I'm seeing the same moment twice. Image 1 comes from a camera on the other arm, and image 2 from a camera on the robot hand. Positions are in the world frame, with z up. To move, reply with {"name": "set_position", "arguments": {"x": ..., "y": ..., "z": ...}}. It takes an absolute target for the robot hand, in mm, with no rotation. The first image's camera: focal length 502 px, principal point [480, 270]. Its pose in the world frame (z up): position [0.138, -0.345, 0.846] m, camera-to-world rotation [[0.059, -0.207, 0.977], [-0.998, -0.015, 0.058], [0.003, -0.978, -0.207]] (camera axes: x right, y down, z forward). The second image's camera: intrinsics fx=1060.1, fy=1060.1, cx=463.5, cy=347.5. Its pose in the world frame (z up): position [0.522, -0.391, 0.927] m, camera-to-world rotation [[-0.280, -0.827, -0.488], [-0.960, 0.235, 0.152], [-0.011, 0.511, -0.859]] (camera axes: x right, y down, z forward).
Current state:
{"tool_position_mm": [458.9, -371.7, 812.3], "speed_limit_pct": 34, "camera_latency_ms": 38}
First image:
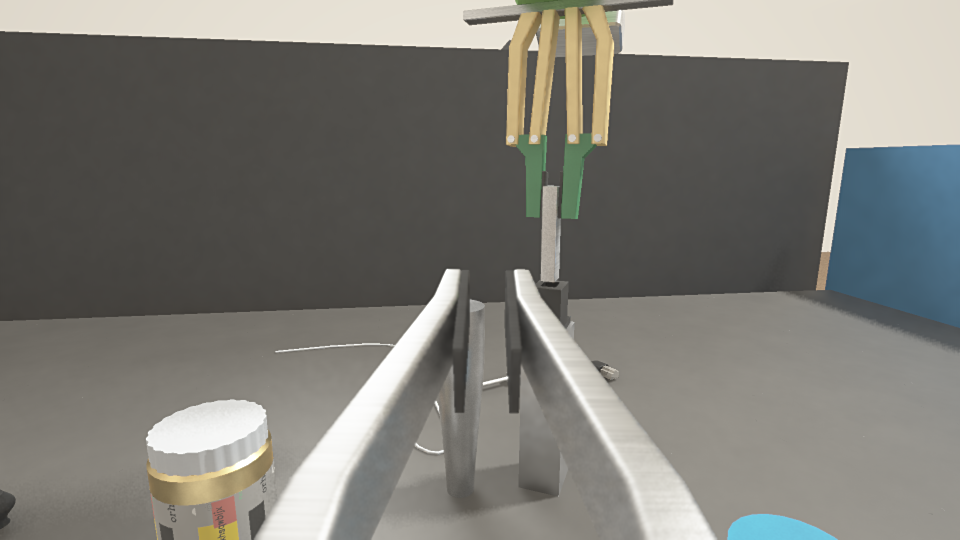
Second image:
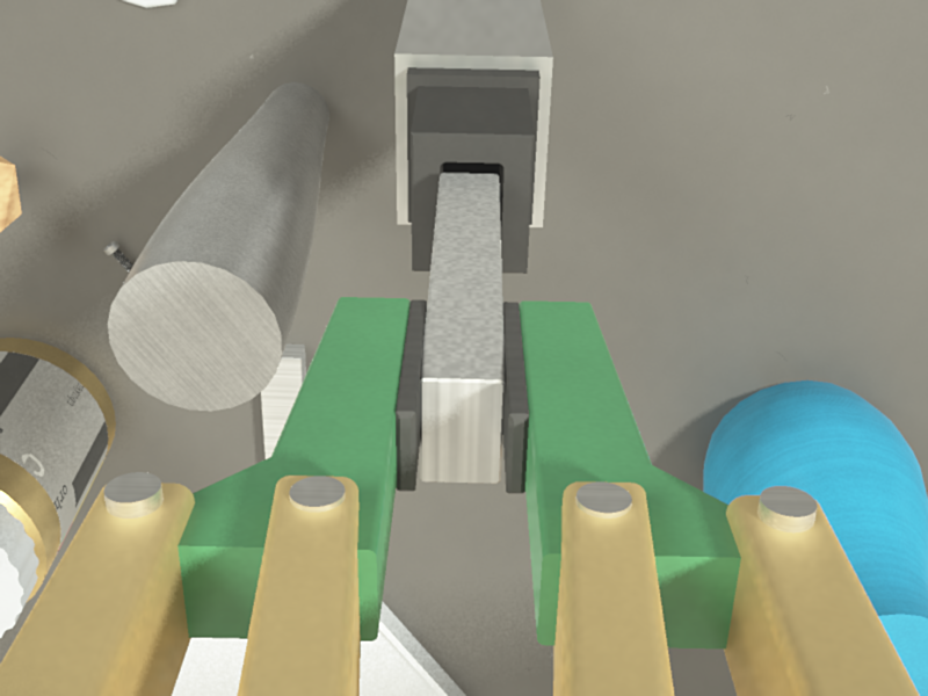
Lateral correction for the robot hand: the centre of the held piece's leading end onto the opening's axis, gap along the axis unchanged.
{"name": "set_position", "arguments": {"x": 458.9, "y": -372.1, "z": 812.3}}
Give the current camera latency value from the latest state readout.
38 ms
